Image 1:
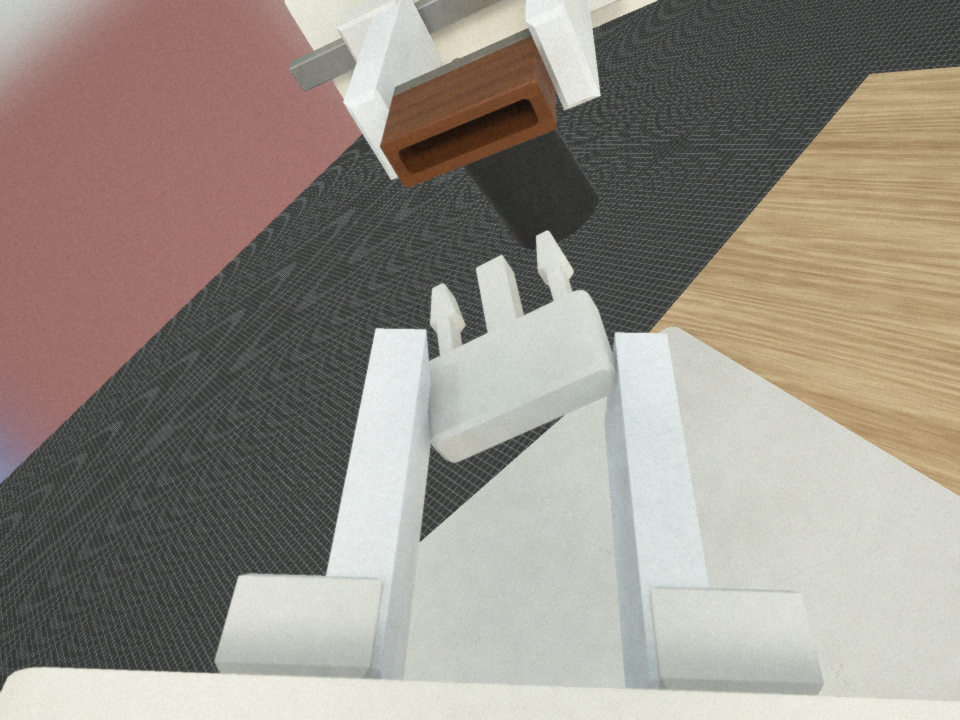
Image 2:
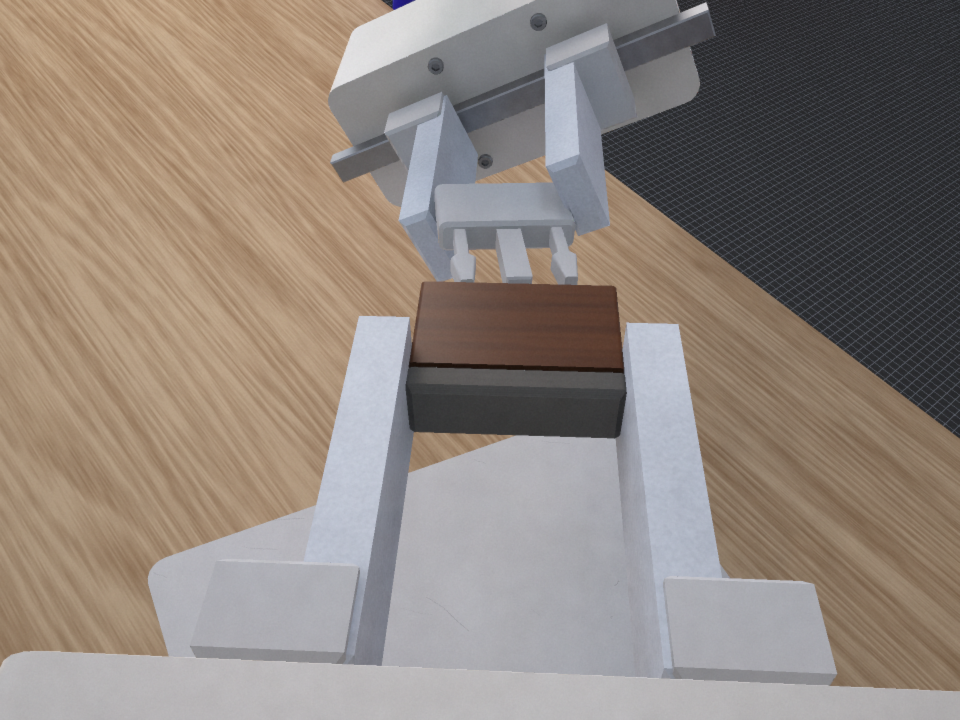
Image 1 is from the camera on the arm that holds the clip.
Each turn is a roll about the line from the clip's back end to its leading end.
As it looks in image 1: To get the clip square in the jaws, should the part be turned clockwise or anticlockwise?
clockwise
